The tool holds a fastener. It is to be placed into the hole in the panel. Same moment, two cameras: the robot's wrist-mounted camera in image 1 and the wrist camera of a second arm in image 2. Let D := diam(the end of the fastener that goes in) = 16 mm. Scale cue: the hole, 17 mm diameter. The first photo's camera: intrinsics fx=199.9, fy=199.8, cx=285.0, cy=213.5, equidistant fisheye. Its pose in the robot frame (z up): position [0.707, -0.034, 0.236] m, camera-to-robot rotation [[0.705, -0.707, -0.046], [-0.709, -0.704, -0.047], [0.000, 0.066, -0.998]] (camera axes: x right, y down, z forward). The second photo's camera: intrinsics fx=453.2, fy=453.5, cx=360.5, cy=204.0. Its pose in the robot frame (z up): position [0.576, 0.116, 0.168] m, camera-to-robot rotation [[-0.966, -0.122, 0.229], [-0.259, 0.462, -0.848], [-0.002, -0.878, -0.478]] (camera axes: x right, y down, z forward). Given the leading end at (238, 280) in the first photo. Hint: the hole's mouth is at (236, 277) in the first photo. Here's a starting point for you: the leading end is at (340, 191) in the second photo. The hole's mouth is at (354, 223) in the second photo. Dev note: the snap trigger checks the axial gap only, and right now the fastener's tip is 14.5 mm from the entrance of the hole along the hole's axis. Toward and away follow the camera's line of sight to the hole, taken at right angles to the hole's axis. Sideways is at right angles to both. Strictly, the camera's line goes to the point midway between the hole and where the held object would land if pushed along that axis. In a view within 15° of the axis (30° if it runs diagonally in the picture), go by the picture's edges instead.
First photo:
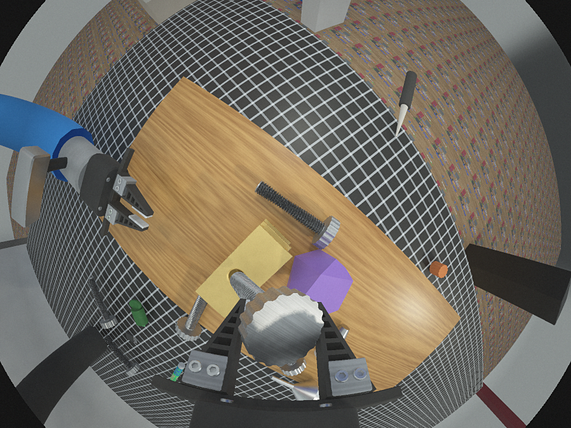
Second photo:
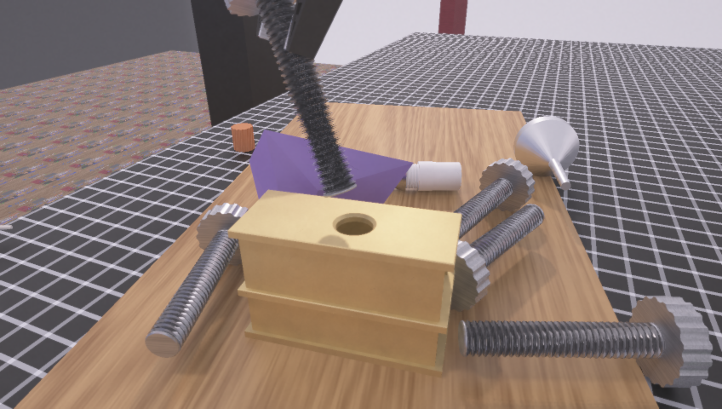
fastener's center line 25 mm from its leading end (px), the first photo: (245, 288)
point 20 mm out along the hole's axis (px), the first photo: (231, 286)
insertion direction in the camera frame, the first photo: [0.00, -0.07, 1.00]
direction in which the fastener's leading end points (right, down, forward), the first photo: [-0.43, 0.06, 0.90]
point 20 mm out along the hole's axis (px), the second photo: (354, 183)
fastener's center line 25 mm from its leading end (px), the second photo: (321, 137)
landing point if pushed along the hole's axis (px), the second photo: (341, 220)
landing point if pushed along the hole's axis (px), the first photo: (241, 274)
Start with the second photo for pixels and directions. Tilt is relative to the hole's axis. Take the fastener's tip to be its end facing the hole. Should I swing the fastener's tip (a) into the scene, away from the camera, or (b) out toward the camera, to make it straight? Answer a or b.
a
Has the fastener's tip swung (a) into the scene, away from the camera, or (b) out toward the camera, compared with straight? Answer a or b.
b
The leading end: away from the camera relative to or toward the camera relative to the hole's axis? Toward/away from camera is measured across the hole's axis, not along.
away
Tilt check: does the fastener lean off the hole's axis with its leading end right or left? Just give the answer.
right
